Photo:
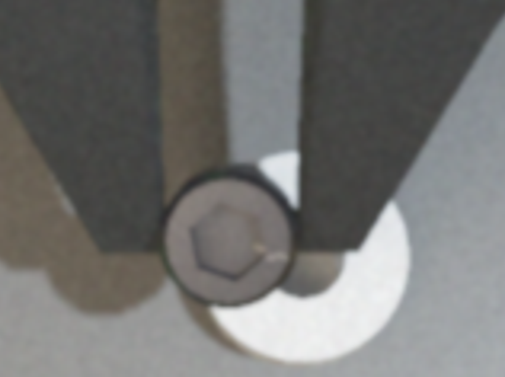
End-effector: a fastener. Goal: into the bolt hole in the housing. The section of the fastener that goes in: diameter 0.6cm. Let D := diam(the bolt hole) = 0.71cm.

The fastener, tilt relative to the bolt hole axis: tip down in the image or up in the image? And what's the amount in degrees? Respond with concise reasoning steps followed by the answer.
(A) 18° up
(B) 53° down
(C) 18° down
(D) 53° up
Tip at (242,199)
20 mm back along its center line: (229,238)
If it were straight, that would be at (244,145)
The difference has a component of 90.2 px down in the image
At about 14.89 px/mm, that's 90.2 / 14.89 = 6.1 mm
Its tail end leans asin(6.1 / 20) = 18° that way, so its tip points up in the image
Final answer: A
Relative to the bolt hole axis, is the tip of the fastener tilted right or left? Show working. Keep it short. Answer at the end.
Tip at (242,199)
20 mm back along its center line: (229,238)
If it were straight, that would be at (244,145)
The difference has a component of 15.4 px left
At about 15.04 px/mm, that's 15.4 / 15.04 = 1.0 mm
Its tail end leans asin(1.0 / 20) = 3° that way, so its tip points right
Final answer: right
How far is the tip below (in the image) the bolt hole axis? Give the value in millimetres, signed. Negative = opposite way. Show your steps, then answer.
Tip at (242,199), bolt hole at (303,256)
Gap along the axis ≈ 2.9 mm
Pushed straight in, it lands at (242,206)
Its miss has a component of 49.6 px up in the image
Scale that way ≈ 12.32 px/mm
Offset = 49.6 / 12.32 = 4.0 mm
Final answer: -4.0
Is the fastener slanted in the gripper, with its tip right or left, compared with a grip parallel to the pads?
right
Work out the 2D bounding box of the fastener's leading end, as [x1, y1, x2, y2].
[206, 163, 278, 236]
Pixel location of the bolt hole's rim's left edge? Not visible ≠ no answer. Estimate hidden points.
(259,256)
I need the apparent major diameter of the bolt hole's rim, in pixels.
88
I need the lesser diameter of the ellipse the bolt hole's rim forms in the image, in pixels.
87
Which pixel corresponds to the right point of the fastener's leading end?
(279,200)
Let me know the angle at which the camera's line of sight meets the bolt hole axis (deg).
9
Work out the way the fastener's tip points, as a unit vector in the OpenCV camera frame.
[0.05, -0.25, 0.97]
